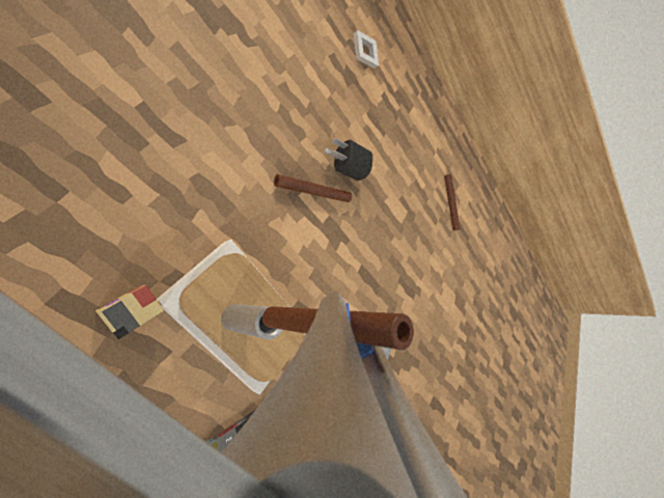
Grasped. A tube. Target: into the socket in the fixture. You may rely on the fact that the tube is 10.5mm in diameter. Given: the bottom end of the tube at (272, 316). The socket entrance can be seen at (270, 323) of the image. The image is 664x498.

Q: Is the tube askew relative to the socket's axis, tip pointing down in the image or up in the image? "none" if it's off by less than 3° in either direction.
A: none
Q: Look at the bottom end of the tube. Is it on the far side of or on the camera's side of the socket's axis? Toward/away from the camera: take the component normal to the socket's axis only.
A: Camera's side
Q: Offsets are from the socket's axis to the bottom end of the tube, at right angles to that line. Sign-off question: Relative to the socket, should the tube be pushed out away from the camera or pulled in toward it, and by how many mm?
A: Out away from the camera, 3 mm
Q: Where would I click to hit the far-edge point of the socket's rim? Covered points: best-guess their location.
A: (279, 324)
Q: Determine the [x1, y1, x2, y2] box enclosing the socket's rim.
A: [260, 312, 279, 334]
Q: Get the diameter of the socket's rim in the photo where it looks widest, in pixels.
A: 23
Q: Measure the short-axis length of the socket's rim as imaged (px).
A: 19
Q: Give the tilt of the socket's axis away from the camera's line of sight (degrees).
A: 28.0
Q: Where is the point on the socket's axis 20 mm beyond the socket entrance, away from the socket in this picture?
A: (290, 326)
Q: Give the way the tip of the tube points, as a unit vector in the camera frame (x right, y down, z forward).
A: [-0.64, 0.12, 0.76]
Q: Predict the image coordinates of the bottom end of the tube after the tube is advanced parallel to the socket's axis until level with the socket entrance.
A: (265, 316)
